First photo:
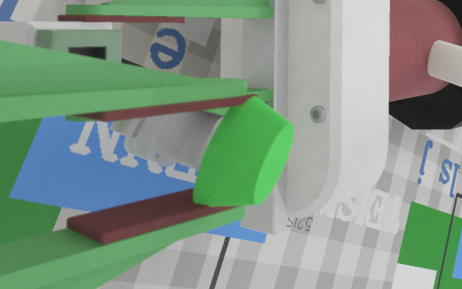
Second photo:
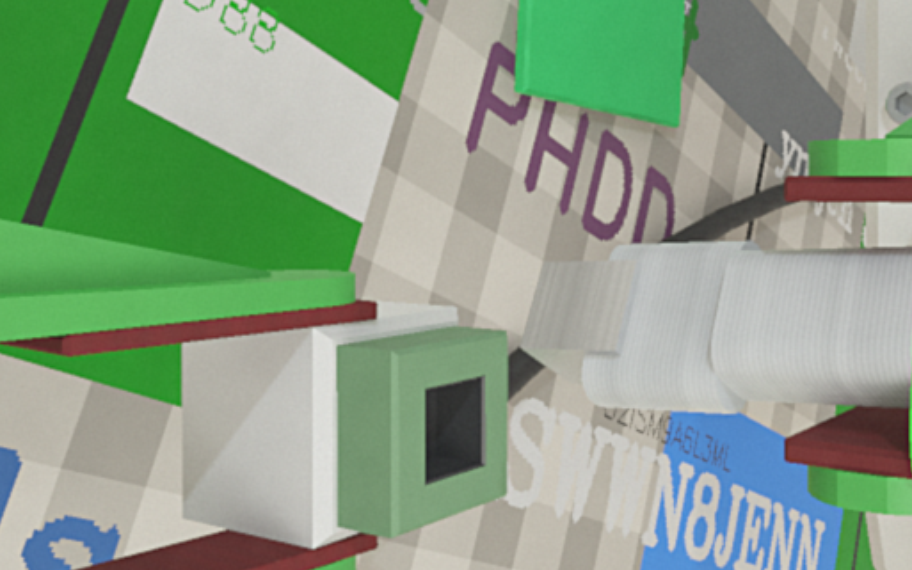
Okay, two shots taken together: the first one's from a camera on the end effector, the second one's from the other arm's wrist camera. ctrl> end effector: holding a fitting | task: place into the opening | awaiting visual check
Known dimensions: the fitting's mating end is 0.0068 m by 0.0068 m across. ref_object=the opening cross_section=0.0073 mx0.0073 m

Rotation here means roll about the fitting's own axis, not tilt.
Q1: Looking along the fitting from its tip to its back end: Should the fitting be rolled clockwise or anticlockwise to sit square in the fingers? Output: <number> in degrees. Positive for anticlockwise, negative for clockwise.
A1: -30
